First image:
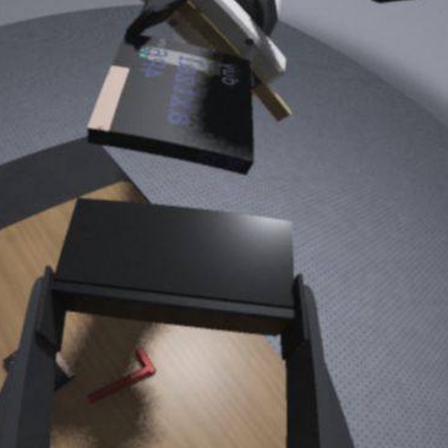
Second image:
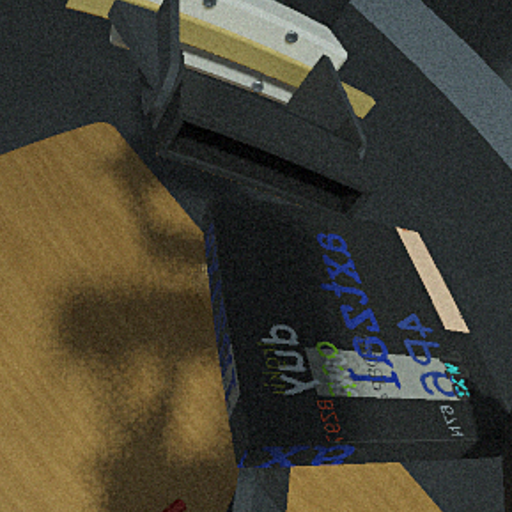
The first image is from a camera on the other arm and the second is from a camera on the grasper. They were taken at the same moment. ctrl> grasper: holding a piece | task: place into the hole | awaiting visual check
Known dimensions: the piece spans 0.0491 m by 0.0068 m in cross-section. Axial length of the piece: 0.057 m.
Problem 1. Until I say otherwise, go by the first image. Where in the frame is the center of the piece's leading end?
(170, 150)
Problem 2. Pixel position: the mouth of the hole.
(183, 220)
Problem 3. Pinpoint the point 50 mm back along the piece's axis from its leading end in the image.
(185, 59)
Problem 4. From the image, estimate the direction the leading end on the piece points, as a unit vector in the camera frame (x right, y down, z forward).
[-0.11, 0.93, -0.36]
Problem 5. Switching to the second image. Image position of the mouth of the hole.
(271, 171)
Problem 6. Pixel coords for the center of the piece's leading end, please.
(316, 223)
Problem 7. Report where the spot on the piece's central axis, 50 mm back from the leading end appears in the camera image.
(384, 416)
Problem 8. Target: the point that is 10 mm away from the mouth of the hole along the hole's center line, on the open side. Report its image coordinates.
(276, 195)
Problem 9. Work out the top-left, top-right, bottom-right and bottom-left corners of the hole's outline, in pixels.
(184, 122), (362, 194), (345, 216), (169, 151)
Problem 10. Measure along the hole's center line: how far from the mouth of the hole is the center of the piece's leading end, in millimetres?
21.7 mm
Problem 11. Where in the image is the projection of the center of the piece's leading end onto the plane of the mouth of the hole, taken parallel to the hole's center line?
(301, 169)
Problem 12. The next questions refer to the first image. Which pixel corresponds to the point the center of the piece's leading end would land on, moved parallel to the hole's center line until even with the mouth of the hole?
(159, 209)
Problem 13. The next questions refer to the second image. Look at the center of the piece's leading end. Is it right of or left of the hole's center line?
Right
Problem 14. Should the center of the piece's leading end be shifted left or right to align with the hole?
Left
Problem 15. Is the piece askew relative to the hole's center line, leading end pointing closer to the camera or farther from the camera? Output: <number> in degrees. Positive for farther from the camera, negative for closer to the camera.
1
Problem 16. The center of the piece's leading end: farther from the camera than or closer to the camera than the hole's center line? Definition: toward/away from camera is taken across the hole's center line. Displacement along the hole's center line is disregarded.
Farther
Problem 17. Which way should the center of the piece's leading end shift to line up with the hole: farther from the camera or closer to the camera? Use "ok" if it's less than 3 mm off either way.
ok
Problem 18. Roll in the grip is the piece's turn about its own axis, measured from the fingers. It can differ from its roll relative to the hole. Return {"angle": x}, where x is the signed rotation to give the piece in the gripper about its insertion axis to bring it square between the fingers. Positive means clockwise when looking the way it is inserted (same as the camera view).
{"angle": -29}
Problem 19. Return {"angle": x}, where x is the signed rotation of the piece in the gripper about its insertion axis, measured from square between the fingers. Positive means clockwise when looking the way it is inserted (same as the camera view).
{"angle": 29}
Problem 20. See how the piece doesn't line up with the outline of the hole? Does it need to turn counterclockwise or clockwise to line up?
clockwise
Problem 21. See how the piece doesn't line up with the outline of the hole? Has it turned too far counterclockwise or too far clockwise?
counterclockwise
